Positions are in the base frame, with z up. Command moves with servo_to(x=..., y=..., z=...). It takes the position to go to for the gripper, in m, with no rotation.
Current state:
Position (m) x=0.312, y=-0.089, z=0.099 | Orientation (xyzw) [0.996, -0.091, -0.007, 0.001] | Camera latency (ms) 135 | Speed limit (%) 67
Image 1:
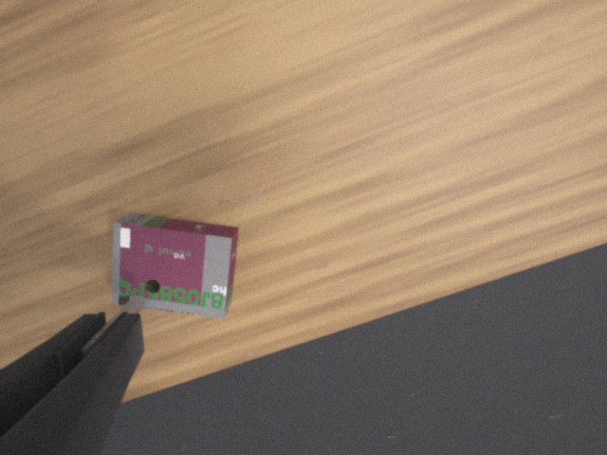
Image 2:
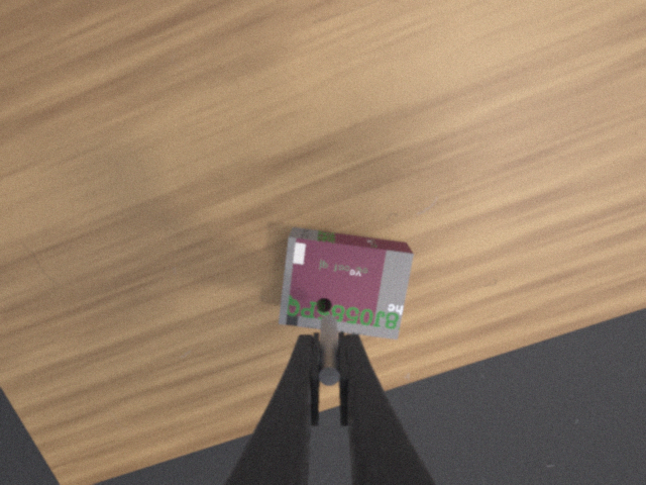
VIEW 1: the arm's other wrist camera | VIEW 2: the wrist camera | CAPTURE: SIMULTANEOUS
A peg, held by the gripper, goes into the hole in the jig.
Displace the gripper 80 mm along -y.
servo_to(x=0.312, y=-0.169, z=0.099)

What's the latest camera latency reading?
135 ms

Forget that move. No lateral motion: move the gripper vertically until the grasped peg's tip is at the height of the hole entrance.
servo_to(x=0.312, y=-0.089, z=0.080)
